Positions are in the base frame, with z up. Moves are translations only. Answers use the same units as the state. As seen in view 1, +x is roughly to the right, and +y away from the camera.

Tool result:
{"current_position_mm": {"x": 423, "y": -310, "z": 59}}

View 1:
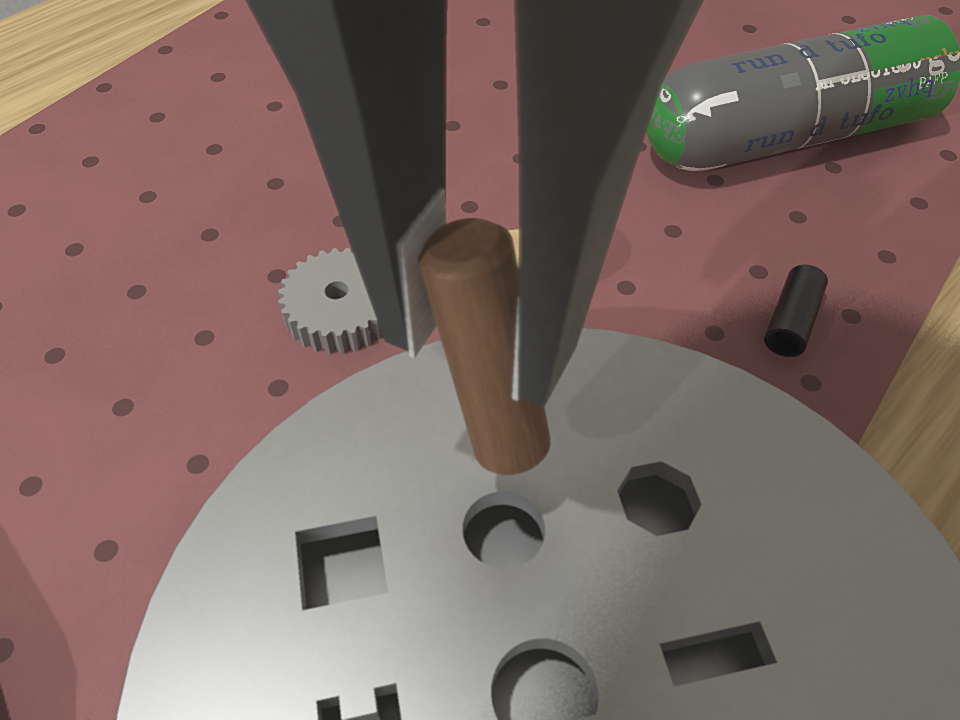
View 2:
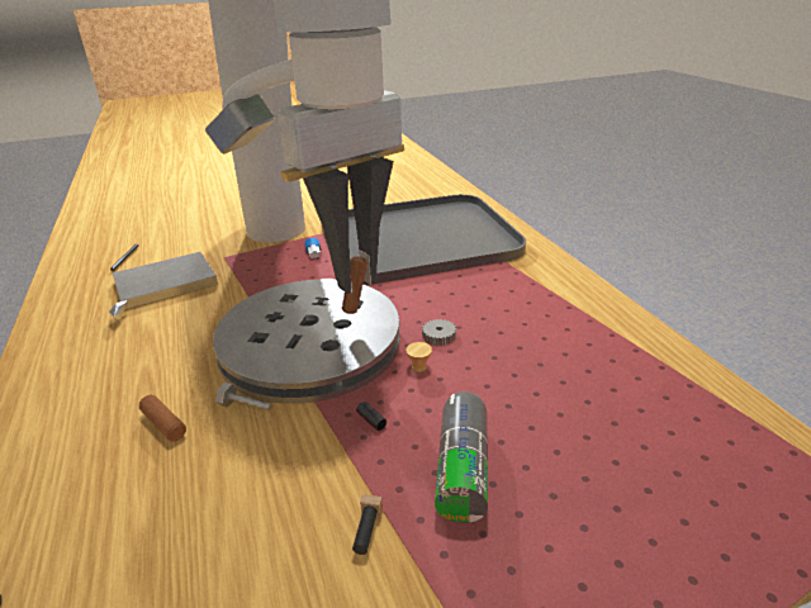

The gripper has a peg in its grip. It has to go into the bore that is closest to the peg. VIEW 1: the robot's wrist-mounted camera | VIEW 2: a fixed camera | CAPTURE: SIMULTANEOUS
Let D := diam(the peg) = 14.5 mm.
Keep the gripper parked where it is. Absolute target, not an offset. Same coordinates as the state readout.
{"x": 423, "y": -310, "z": 59}
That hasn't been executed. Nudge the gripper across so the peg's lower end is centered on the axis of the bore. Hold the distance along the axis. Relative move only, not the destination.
{"x": 0, "y": -9, "z": 0}
